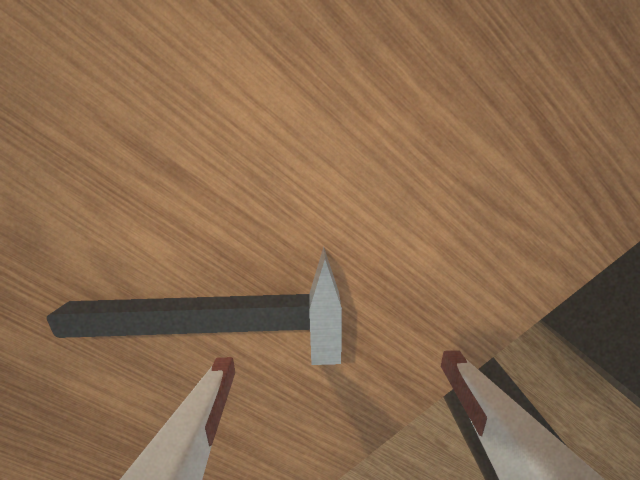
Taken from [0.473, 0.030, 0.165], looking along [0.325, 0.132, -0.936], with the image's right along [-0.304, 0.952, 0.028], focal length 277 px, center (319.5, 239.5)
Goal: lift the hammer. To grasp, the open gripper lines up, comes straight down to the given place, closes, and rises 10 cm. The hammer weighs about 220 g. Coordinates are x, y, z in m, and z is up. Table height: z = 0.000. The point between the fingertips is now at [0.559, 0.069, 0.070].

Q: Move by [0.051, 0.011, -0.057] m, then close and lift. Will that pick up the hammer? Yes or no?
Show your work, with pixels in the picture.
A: Open fingertips: [256, 359] and [386, 355]
Their height above the table: 0.012 m
Way in: clear.
The fingers overlap it by 0.008 m from their tips.
Width at the pads: 0.019 m
Once gripped, the pads press on it head-on.
Weight: about 220 g
Center of mass: [308, 316], 0.033 m horizontally from the middle of where it's gripped
The pads can hold that.
Answer: Yes
